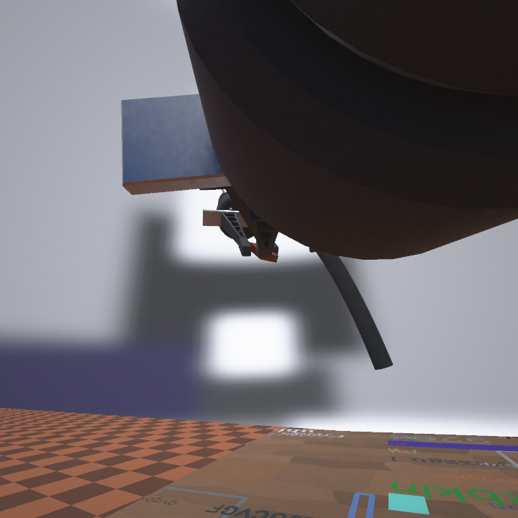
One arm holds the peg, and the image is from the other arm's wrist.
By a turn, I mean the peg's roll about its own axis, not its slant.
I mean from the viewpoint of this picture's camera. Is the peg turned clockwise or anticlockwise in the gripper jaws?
clockwise
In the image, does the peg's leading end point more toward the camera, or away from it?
toward
